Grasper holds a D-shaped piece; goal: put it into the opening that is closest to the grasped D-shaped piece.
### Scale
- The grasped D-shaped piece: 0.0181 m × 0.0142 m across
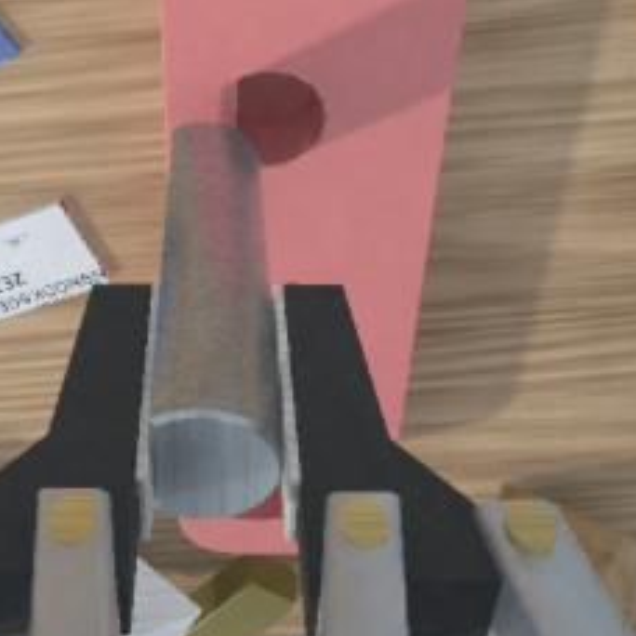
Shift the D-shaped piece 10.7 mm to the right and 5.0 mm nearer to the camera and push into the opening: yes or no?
Yes. It's already straight, so go ahead.
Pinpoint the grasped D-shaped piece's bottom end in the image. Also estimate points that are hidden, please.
(205, 165)
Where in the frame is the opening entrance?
(268, 121)
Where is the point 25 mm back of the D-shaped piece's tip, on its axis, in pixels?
(203, 279)
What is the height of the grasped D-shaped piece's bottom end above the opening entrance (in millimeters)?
4.9 mm
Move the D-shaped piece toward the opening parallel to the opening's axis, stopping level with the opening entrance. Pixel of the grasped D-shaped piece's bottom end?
(205, 147)
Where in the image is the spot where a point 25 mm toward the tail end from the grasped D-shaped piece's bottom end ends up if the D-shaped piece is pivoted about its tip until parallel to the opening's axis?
(203, 279)
